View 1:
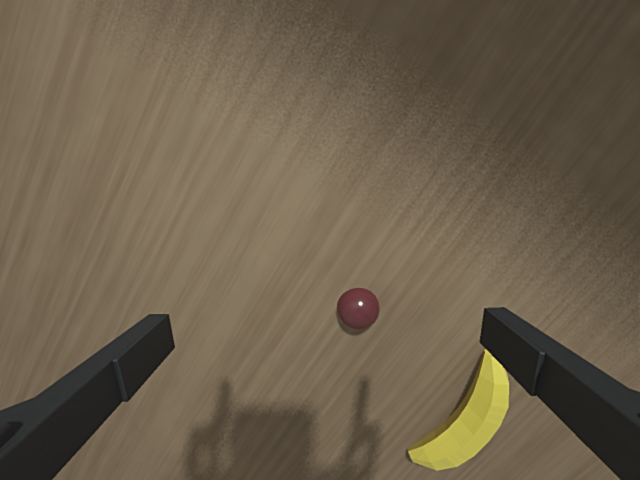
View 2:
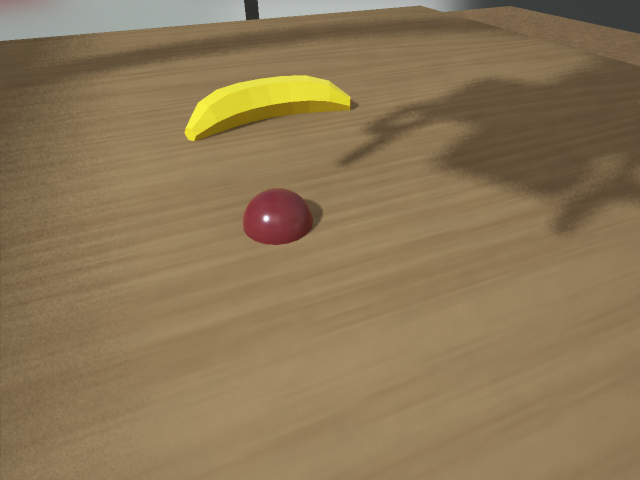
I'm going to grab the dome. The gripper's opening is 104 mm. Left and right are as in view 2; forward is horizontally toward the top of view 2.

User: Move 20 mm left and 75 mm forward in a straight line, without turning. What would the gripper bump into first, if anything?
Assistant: Nothing
